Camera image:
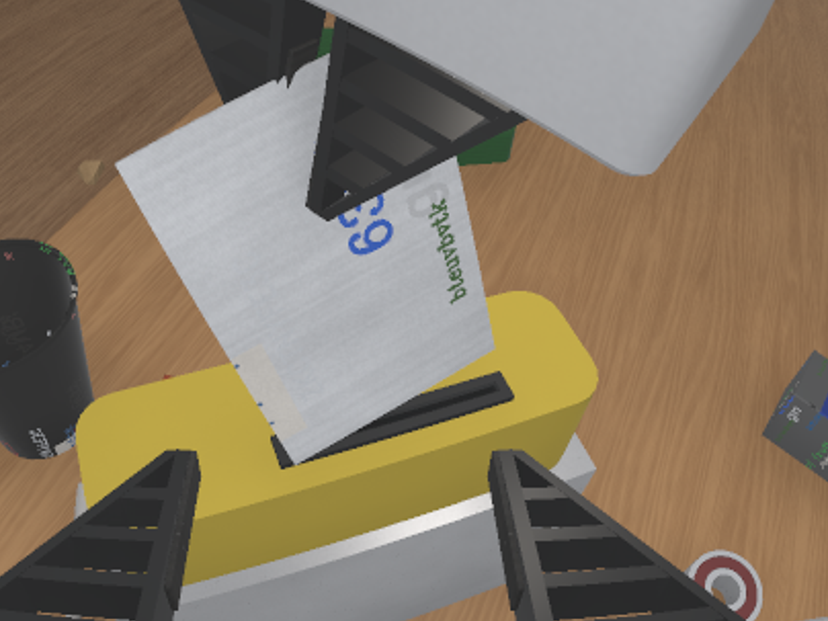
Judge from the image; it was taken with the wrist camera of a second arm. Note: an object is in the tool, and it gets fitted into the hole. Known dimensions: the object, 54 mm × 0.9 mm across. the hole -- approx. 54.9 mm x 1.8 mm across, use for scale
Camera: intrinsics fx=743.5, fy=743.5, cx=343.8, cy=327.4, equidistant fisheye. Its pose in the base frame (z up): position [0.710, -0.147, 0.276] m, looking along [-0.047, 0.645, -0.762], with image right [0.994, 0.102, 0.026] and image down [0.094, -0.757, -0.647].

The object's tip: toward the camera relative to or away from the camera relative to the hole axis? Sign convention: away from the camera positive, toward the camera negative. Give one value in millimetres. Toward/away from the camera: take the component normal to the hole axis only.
-3.7

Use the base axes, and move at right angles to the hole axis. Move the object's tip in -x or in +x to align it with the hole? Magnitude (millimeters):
+x, 0.6 mm

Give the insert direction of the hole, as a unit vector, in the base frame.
[0.00, 0.00, -1.00]

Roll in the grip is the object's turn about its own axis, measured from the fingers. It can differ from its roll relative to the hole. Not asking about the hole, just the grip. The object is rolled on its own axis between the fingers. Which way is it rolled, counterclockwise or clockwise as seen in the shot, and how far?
Clockwise, 23°

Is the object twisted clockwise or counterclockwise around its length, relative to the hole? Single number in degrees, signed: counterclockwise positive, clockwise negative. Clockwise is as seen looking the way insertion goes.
+7

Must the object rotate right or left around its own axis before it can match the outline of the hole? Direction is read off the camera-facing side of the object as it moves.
left
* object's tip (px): (396, 405)
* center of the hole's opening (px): (396, 416)
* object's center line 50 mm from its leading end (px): (337, 248)
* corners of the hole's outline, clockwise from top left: (290, 443), (492, 384), (495, 390), (292, 449)
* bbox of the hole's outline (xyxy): [290, 384, 495, 449]
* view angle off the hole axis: 34 degrees
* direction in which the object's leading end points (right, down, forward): [0.27, 0.65, 0.71]
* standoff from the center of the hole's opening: 9.9 mm
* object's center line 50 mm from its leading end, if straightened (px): (418, 247)
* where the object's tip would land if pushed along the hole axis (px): (393, 428)
